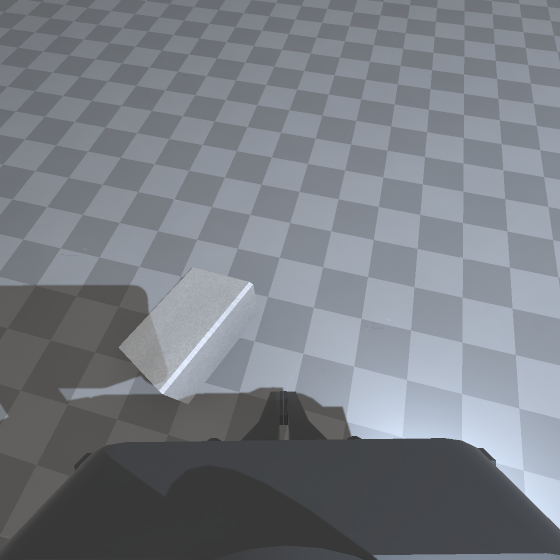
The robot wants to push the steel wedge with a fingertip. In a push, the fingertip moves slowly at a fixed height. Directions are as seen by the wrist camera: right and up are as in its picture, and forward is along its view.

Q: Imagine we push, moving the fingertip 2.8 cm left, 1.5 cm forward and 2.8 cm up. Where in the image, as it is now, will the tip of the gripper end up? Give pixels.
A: [223, 323]

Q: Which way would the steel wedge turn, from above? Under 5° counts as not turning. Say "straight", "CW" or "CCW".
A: CCW
